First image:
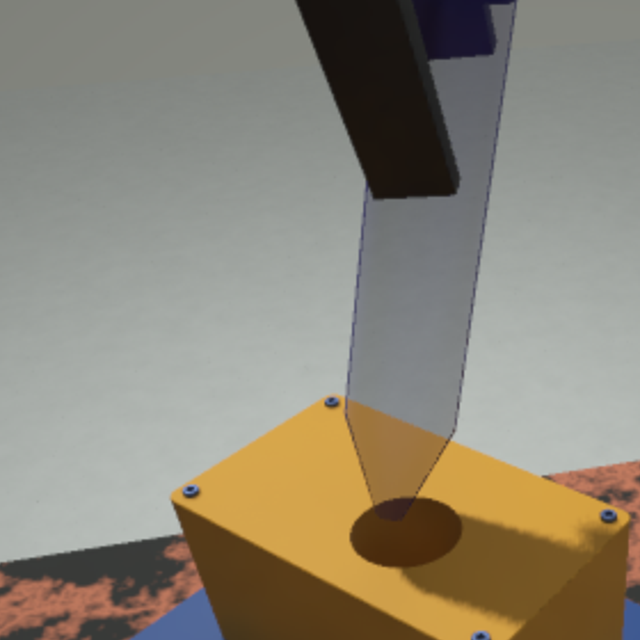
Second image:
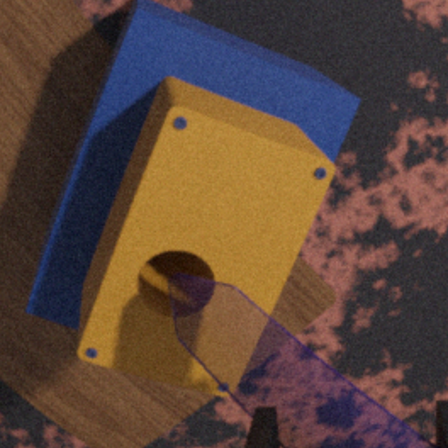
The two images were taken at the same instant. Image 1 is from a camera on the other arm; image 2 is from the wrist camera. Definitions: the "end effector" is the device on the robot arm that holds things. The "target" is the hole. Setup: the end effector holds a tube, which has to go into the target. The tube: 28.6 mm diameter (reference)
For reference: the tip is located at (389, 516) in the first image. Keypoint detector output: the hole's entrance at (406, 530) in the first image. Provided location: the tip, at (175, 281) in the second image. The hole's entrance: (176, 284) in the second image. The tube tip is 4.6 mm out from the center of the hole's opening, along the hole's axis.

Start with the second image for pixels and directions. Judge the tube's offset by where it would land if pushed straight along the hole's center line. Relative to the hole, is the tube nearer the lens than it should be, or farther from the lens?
Nearer

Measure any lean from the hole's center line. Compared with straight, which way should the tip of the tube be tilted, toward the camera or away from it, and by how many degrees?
Away from the camera, 9°

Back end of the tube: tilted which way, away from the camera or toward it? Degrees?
Away from the camera, 9°

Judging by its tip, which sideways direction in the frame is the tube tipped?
Left

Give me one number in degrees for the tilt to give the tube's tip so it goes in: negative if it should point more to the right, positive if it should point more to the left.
-23°
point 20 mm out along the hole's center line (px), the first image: (396, 469)
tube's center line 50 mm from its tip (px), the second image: (250, 355)
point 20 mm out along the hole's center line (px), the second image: (180, 310)
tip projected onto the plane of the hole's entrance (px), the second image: (174, 275)
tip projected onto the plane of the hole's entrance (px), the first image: (391, 529)
